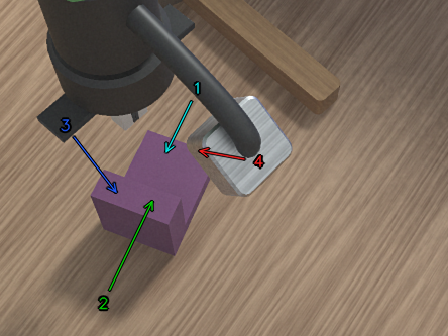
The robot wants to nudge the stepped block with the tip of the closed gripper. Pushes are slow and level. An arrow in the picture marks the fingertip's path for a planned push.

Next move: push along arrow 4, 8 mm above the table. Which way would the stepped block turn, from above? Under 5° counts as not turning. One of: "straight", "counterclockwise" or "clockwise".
counterclockwise
